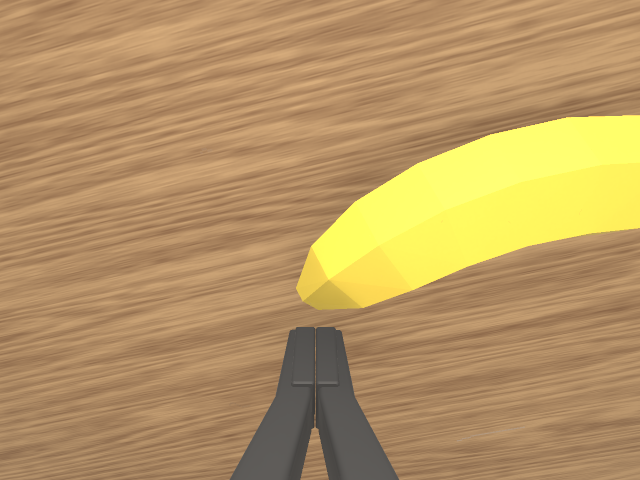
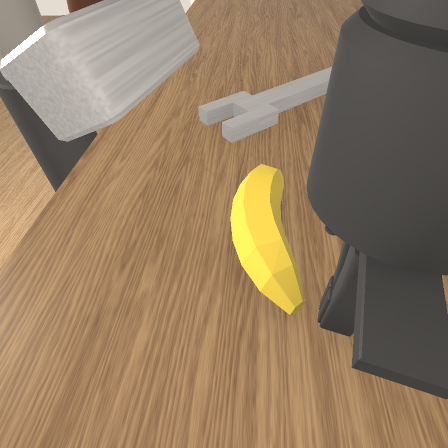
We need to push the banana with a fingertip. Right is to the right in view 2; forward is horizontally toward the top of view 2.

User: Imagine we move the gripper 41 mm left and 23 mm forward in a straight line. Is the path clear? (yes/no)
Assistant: no
